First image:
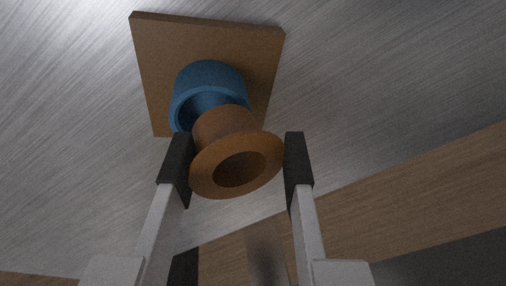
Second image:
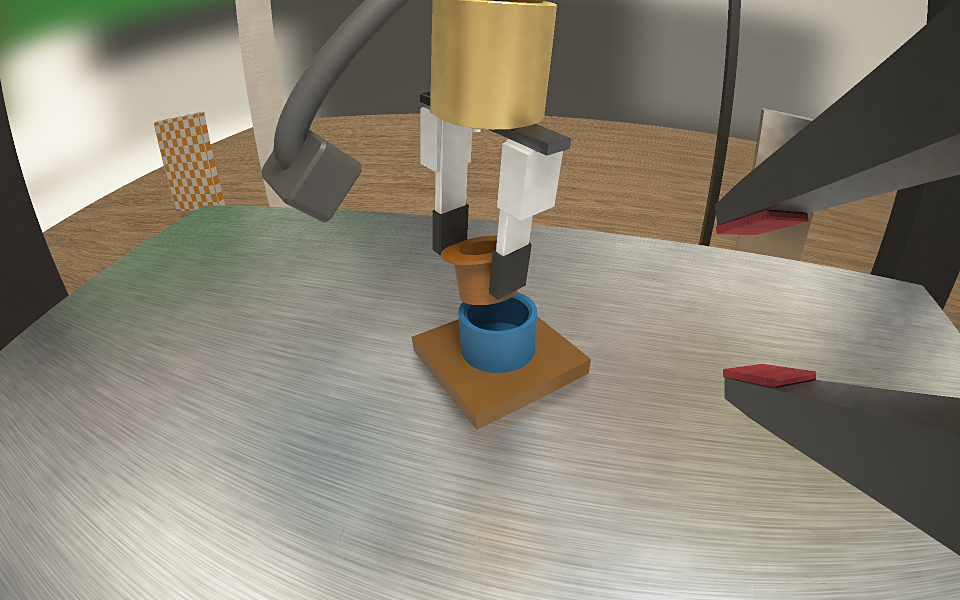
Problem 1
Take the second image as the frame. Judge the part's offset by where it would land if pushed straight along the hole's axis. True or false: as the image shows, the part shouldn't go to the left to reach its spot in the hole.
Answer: True
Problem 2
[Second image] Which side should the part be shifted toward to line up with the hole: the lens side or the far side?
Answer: the lens side
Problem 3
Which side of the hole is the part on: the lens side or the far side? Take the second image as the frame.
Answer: the far side
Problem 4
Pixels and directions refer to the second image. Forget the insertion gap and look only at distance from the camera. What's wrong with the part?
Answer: Too far from the camera.
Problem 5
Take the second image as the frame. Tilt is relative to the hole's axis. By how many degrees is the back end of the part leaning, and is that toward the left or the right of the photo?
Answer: 7°, toward the left.
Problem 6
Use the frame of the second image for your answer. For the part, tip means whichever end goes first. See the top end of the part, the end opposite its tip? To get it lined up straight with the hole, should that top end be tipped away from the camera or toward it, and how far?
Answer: Toward the camera, 10 degrees.
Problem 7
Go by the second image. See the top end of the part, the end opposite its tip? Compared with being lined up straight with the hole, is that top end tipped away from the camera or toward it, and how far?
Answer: Away from the camera, 10 degrees.
